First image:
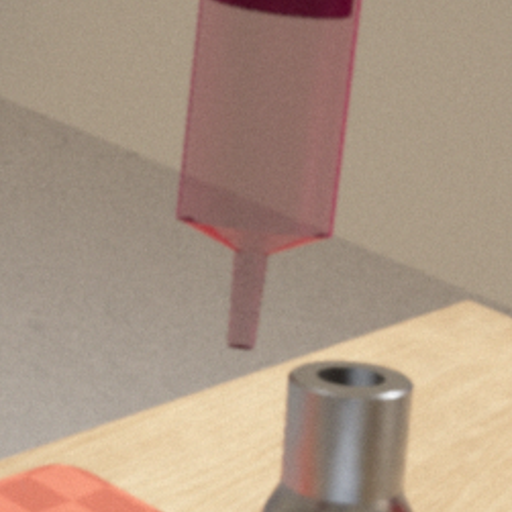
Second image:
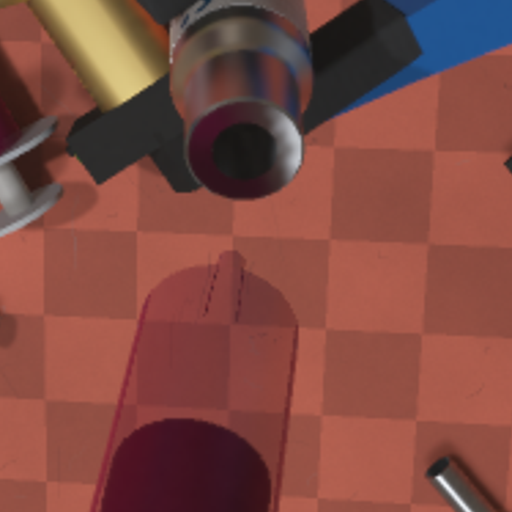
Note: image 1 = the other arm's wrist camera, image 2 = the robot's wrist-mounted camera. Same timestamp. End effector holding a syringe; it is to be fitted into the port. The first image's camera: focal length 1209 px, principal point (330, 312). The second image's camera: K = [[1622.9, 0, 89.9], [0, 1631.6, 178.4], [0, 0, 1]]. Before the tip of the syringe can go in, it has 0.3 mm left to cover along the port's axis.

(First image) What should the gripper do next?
Tilt the syringe's tail end 3° left and 7° towards the camera, pivoting on its tip. Shift the syringe 12.9 mm right and 8.0 mm towards the camera. Then slide it straight in.
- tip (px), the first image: (240, 347)
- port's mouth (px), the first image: (351, 376)
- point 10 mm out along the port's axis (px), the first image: (358, 289)
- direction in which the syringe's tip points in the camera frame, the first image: [-0.12, 0.99, 0.11]
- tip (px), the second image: (231, 260)
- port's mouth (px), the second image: (244, 151)
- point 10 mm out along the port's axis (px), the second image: (246, 196)
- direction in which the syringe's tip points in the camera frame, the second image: [0.18, -0.52, 0.83]
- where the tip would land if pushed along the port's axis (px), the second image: (231, 259)
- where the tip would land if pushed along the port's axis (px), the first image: (240, 349)
